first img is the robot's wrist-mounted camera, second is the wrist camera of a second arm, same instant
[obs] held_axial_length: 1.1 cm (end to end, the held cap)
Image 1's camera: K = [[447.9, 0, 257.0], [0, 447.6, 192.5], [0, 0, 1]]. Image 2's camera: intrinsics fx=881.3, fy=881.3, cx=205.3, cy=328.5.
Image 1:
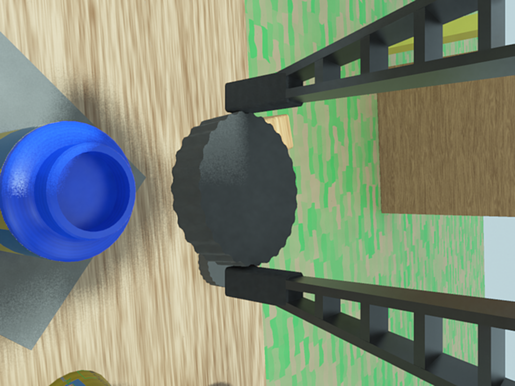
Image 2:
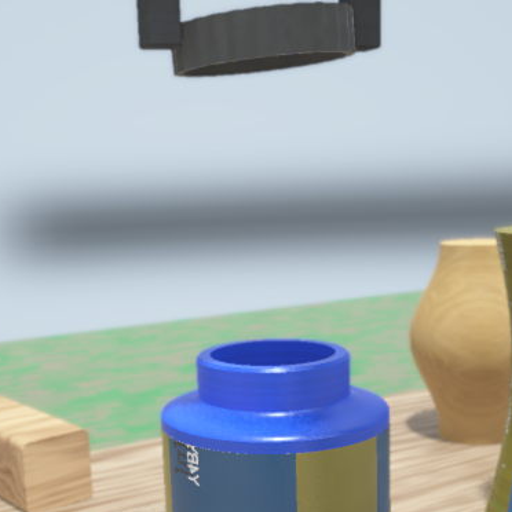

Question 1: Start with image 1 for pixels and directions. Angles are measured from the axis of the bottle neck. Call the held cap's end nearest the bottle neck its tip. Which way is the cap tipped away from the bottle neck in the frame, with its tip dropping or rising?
dropping
